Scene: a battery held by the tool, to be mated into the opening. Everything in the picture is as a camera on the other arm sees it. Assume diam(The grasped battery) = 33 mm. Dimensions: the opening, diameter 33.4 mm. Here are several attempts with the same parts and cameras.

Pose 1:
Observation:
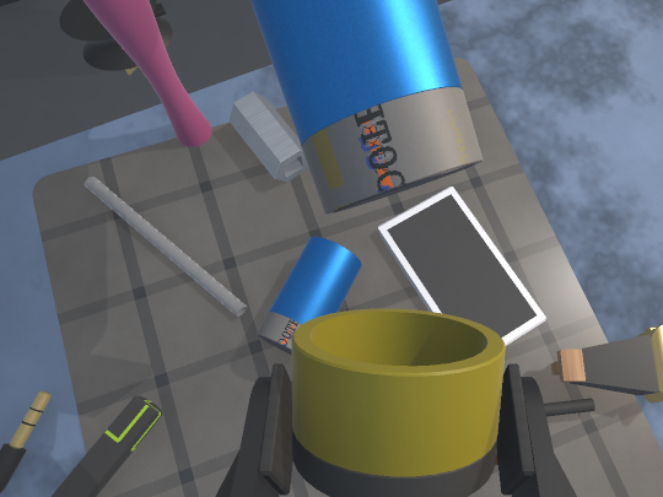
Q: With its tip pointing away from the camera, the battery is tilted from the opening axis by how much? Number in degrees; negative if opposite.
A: -2
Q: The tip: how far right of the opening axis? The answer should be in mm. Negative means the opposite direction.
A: -0.2
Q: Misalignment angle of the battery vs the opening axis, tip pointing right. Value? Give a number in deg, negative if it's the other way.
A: 21
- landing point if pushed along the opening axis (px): (398, 317)

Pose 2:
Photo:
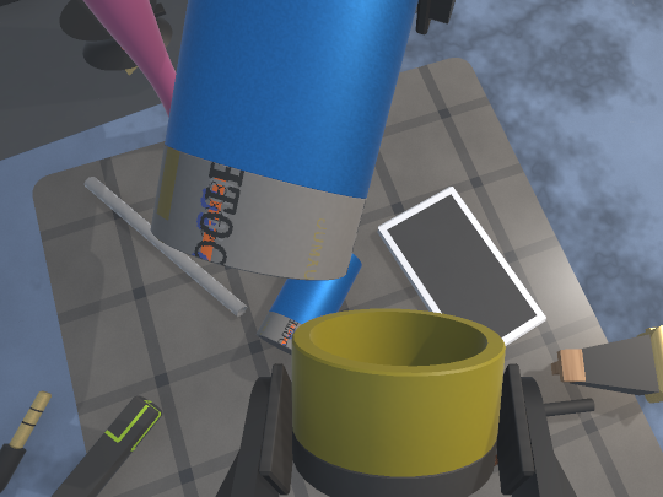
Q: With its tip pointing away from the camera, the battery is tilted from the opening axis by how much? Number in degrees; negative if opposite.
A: 2
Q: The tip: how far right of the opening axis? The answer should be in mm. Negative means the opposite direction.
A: -26.1
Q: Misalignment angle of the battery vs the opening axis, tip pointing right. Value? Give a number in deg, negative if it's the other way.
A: -13
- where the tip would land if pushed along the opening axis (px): (256, 336)

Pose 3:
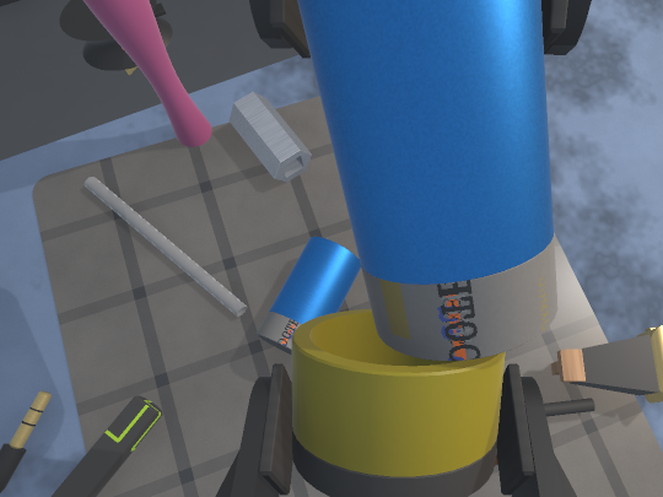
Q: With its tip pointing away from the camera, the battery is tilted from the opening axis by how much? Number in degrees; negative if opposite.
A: 14
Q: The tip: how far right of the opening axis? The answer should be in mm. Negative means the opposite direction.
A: 11.9
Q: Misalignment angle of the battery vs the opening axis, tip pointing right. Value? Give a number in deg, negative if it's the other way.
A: 12
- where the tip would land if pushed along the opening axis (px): (461, 339)

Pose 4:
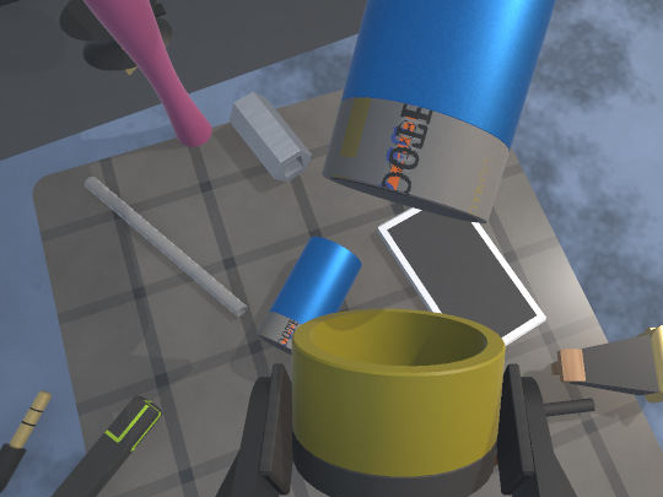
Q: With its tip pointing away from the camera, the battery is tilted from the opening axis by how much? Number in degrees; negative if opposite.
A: -5
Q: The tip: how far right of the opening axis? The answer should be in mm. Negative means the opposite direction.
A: 0.0
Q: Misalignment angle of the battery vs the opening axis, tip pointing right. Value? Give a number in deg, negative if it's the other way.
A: -14
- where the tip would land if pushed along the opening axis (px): (399, 323)

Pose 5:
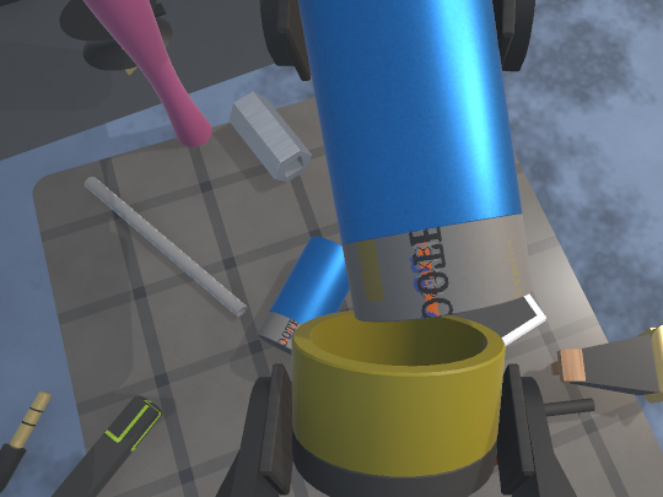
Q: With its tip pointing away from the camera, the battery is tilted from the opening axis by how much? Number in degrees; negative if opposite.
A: -6
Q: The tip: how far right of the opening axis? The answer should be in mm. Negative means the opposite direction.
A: 7.9
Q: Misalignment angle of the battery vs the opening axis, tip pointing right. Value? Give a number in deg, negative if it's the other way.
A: 12
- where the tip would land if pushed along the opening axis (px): (440, 336)
